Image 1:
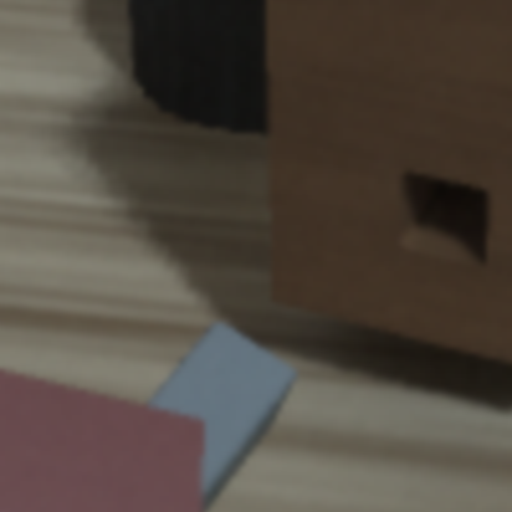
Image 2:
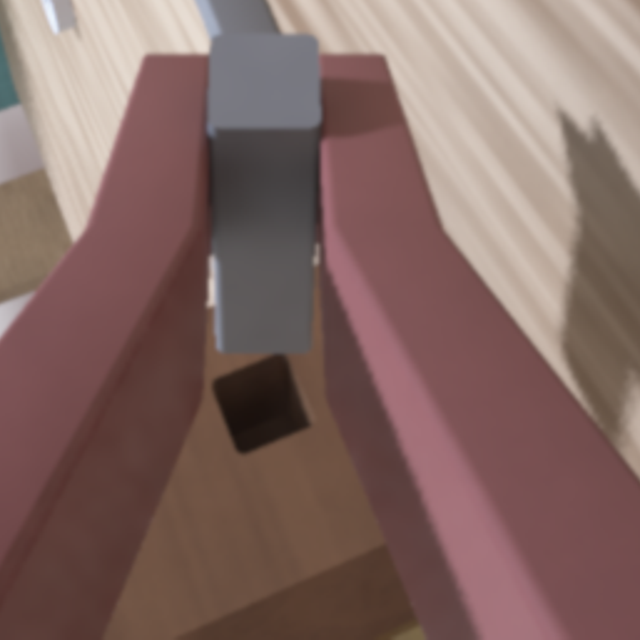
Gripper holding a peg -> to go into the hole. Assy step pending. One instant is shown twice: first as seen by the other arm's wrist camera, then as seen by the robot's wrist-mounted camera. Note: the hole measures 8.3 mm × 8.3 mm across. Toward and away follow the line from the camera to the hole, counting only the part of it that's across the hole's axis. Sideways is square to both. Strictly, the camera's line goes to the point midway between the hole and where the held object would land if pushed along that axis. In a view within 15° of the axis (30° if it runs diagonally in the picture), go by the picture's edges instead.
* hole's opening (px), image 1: (443, 219)
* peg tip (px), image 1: (242, 375)
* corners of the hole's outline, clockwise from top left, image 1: (400, 169), (489, 189), (485, 267), (398, 247)
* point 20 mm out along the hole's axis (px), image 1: (357, 345)
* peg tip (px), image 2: (264, 308)
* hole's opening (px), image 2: (262, 402)
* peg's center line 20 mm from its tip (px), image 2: (264, 177)
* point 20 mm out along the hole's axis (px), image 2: (250, 292)
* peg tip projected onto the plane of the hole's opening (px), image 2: (279, 467)
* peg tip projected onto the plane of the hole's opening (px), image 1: (374, 194)
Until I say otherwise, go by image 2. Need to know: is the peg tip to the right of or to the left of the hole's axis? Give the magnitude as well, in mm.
1 mm right
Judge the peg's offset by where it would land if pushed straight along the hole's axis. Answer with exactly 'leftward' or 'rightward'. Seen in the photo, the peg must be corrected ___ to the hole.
leftward
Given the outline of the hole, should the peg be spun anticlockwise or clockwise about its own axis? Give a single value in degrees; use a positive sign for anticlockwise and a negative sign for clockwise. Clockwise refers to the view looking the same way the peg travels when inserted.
21.9
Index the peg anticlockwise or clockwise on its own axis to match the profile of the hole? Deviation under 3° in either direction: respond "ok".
anticlockwise
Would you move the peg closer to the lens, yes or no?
No
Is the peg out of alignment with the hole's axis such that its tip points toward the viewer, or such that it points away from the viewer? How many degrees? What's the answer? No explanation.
2.3° away
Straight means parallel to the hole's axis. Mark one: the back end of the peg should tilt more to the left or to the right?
left
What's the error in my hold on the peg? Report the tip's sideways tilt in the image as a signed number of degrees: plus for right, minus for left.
-2.8°
